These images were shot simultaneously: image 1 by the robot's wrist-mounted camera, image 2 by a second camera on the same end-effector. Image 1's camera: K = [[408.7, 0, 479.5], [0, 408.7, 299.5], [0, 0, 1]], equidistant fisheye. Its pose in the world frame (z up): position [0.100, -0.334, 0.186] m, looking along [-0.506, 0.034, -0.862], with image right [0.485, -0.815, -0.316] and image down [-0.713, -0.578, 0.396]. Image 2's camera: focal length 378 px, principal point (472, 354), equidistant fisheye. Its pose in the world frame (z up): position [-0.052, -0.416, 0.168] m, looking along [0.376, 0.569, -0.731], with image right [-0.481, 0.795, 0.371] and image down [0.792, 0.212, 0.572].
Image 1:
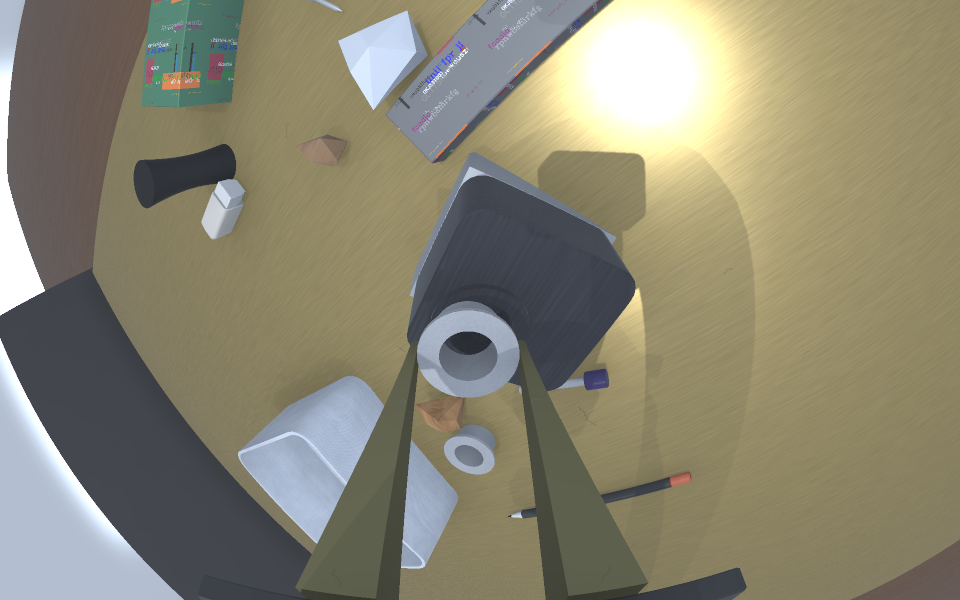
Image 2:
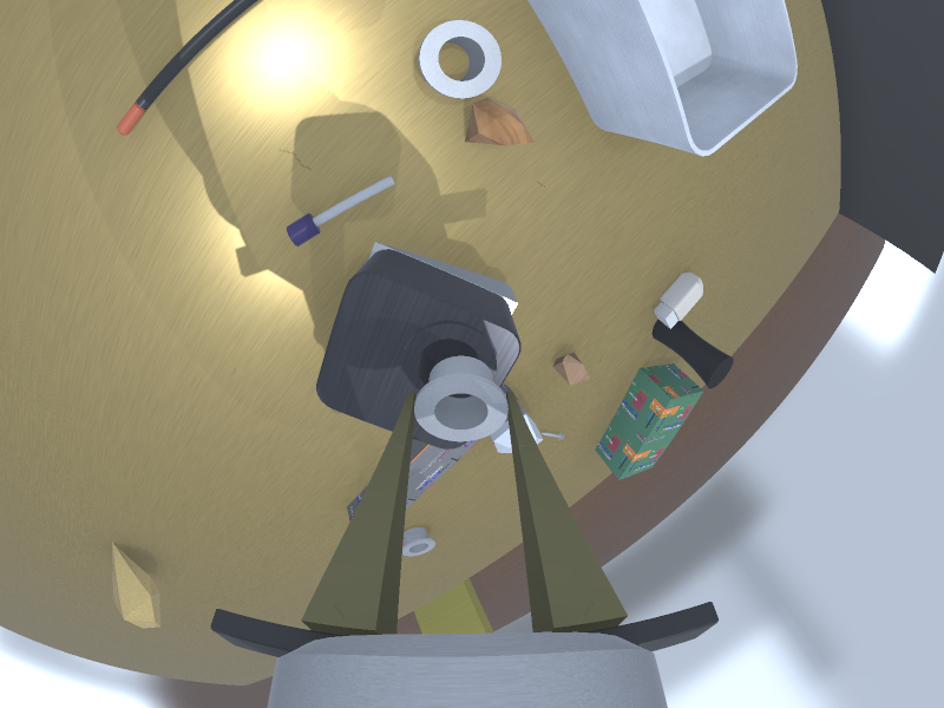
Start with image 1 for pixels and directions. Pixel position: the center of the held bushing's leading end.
(467, 332)

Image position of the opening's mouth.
(480, 330)

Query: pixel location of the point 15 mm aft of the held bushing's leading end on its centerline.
(468, 354)

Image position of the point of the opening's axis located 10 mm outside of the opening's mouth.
(481, 348)

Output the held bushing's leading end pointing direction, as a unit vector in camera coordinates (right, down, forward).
[-0.03, -0.41, 0.91]

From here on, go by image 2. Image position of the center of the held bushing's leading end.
(461, 380)

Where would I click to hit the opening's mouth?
(449, 367)

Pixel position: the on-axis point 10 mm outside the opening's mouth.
(448, 381)

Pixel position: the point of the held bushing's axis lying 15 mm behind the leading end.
(461, 408)

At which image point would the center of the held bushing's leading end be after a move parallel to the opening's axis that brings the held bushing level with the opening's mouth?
(461, 374)

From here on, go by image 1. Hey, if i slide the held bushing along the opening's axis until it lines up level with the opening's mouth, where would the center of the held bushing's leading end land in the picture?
(467, 324)

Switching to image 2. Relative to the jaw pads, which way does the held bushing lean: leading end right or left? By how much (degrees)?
0°

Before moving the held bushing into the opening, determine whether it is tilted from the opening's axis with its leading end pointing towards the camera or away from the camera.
Towards

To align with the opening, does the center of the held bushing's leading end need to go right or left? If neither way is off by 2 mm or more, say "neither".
Left

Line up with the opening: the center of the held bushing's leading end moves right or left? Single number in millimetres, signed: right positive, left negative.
-4.8

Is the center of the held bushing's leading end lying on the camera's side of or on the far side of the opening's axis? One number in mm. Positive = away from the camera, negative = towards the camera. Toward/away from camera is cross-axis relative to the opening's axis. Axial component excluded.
+3.0

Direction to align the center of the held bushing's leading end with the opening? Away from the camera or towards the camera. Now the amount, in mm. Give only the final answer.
Towards, 3.0 mm

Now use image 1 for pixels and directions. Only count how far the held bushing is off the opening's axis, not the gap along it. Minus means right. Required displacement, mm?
-4.6 mm
